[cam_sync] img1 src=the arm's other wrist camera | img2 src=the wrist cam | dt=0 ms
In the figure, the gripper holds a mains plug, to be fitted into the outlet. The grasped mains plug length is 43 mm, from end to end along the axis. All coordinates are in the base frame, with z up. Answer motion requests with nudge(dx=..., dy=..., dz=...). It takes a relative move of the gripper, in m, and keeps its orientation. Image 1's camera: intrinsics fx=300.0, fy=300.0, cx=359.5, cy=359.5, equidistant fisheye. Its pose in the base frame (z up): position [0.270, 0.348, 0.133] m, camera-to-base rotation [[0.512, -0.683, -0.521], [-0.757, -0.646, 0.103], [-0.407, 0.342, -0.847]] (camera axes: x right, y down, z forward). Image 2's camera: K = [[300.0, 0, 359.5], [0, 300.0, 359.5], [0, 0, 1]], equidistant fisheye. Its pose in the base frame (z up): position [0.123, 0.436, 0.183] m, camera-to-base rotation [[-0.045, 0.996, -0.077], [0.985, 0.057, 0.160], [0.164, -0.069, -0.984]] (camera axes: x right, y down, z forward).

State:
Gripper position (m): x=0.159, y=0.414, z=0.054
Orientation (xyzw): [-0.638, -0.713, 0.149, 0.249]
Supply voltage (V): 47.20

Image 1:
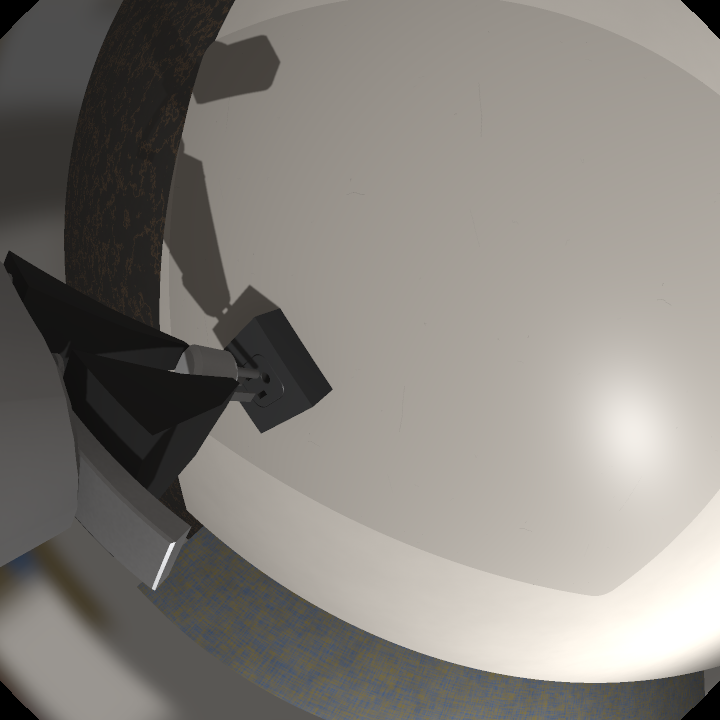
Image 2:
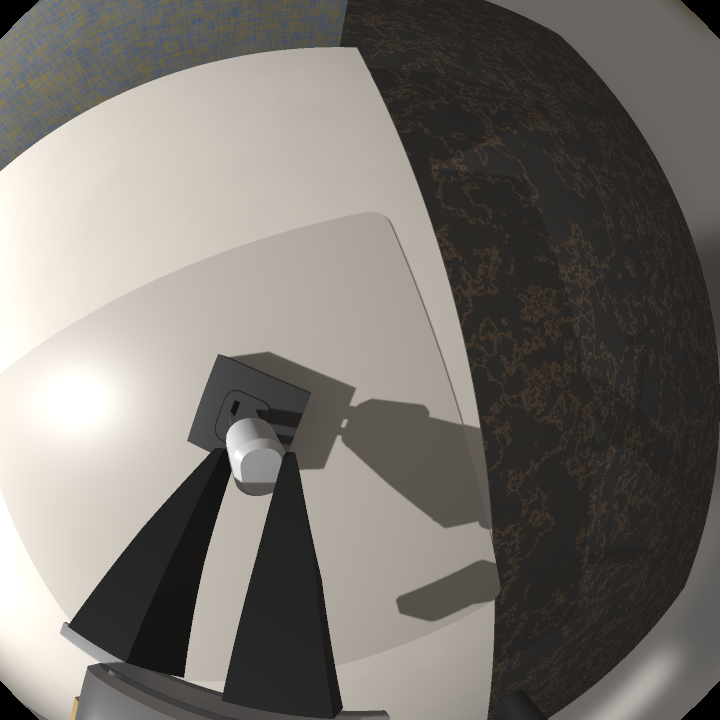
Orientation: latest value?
[-0.638, -0.713, 0.149, 0.249]
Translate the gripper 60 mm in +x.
nudge(dx=0.060, dy=0.000, dz=0.000)
